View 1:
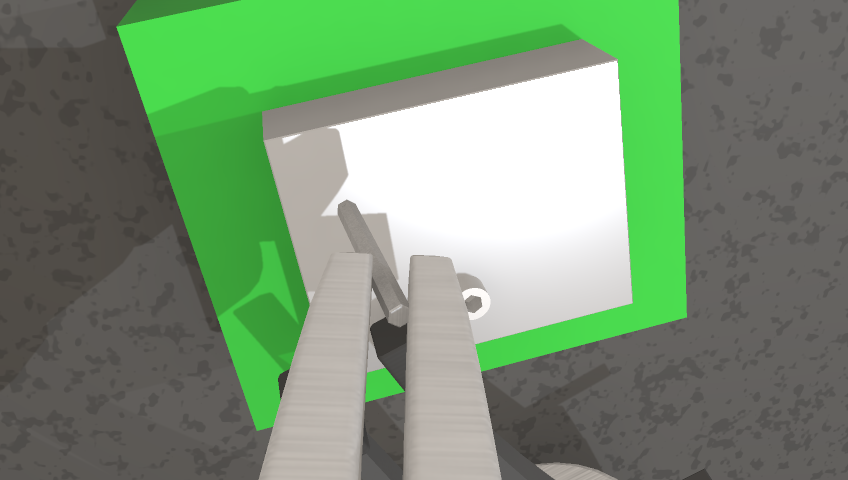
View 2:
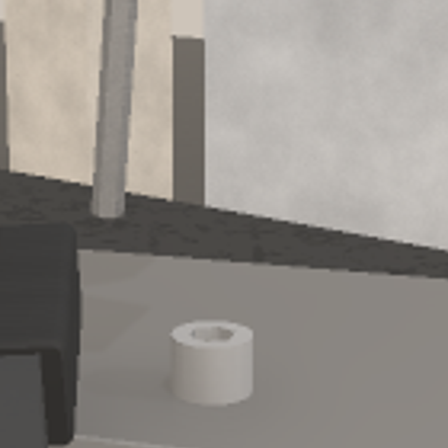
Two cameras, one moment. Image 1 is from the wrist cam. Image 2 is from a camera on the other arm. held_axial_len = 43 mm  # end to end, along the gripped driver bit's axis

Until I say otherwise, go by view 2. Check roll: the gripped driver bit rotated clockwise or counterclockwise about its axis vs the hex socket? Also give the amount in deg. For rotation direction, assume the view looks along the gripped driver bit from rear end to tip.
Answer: clockwise, 13.2 degrees
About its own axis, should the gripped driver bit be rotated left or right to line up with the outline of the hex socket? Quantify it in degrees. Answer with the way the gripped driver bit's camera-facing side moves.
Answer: right, 13.2 degrees
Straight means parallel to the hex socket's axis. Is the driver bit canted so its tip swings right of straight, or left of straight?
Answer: Left
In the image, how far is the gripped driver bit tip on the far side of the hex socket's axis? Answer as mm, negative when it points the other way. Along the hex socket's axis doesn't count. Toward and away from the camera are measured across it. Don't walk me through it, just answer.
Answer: +35.7
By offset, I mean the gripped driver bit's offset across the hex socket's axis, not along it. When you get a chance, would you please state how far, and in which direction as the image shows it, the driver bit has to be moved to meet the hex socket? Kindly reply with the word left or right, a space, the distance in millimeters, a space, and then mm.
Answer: right 11.4 mm
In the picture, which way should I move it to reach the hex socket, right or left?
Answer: right
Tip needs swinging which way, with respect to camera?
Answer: Toward the camera.
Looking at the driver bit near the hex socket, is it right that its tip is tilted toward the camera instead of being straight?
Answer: No
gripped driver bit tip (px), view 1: [346, 208]
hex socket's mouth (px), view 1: [472, 304]
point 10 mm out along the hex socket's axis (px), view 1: [484, 328]
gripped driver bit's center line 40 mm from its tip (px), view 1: [395, 306]
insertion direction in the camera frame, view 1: [-0.19, -0.43, 0.88]
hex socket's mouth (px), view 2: [212, 334]
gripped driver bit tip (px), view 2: [107, 215]
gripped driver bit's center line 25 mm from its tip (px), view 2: [120, 14]
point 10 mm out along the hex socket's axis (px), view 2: [212, 236]
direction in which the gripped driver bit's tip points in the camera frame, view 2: [-0.07, 0.97, 0.24]
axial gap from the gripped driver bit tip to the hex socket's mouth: 3.0 mm
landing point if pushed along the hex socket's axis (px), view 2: [107, 239]
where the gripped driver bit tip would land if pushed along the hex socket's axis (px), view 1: [344, 202]
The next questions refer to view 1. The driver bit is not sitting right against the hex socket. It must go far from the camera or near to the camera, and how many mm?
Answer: Far from the camera, by 33.5 mm.
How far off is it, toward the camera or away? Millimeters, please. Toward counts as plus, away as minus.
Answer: +33.5 mm
